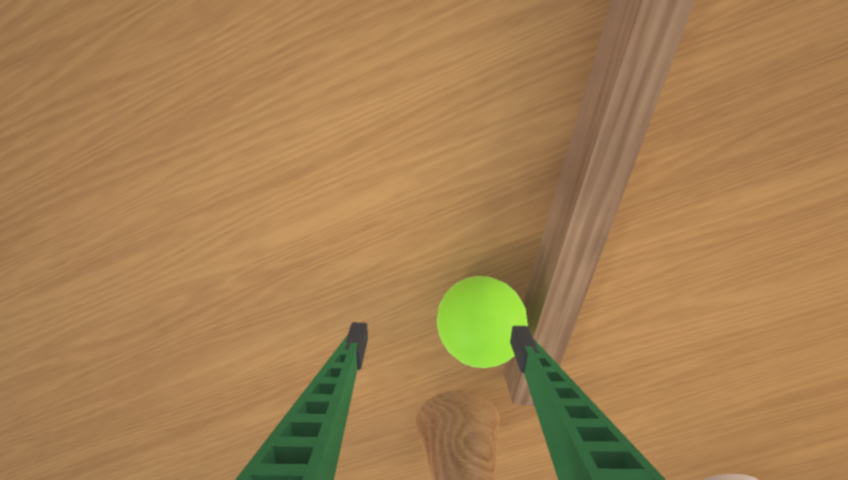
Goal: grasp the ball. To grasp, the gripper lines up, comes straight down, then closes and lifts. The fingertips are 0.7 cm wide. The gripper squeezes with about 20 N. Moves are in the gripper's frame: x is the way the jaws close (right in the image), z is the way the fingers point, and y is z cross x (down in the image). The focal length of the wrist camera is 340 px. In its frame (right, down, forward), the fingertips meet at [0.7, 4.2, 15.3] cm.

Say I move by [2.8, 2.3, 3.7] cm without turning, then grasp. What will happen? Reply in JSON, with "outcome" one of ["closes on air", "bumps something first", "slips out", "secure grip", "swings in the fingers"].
{"outcome": "secure grip"}

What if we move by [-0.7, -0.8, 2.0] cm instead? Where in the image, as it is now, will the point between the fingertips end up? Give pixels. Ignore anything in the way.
[423, 293]

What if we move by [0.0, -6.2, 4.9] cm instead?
[440, 174]

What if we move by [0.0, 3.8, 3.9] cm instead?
[433, 344]

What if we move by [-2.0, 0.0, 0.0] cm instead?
[395, 331]
